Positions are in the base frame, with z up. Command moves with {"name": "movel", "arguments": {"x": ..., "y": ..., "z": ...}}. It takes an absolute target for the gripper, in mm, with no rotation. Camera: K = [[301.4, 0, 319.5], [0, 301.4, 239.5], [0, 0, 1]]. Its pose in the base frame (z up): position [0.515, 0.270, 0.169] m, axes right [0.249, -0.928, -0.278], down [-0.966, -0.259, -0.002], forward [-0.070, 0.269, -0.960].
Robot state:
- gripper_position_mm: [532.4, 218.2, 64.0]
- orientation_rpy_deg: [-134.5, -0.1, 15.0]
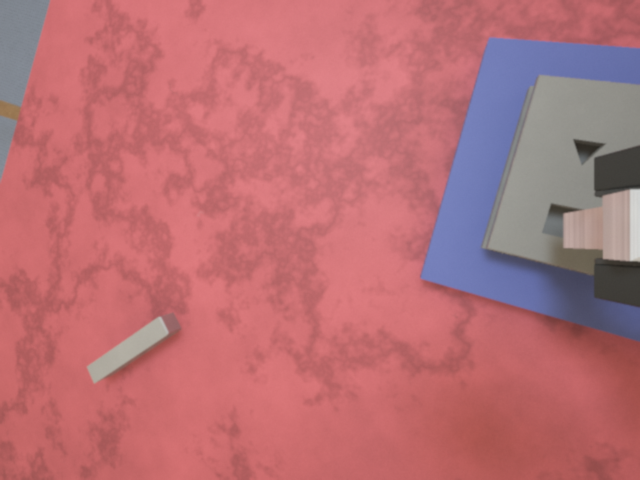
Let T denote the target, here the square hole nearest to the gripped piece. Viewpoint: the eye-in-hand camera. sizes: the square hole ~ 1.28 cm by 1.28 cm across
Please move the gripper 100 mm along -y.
{"name": "movel", "arguments": {"x": 532.4, "y": 118.2, "z": 64.0}}
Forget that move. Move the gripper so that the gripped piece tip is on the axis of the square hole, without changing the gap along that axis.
{"name": "movel", "arguments": {"x": 537.5, "y": 215.7, "z": 64.0}}
